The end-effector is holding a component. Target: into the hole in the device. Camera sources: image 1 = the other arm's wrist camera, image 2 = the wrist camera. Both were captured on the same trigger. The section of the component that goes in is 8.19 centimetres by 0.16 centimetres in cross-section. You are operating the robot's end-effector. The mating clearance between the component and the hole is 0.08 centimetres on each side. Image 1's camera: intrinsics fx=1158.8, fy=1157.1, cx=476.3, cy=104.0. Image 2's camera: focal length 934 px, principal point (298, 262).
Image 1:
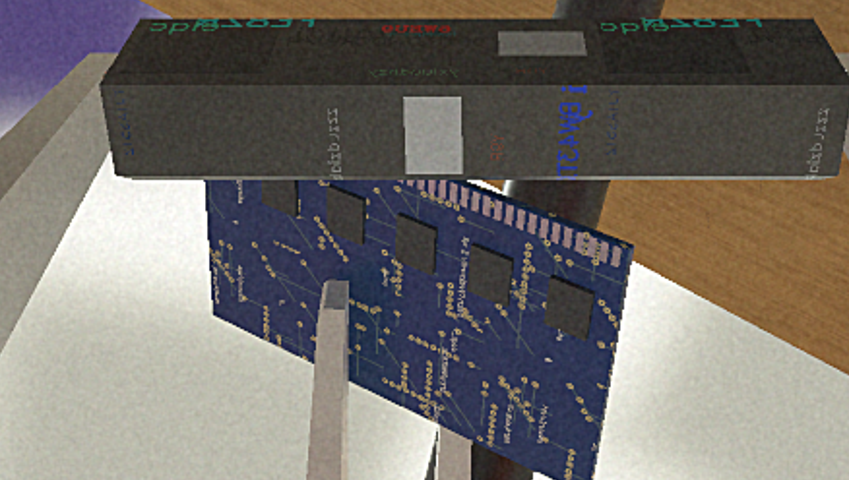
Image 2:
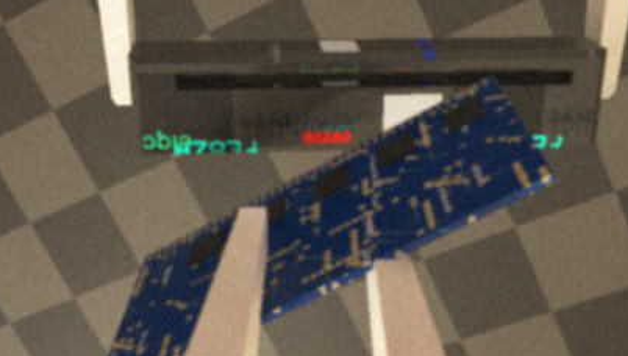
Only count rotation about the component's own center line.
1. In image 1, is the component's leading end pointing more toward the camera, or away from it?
toward

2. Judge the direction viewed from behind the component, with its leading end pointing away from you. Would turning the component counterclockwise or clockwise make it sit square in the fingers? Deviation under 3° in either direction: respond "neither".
clockwise

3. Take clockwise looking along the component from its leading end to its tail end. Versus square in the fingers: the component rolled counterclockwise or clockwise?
clockwise

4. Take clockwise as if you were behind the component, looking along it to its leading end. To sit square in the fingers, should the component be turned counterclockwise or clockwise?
clockwise
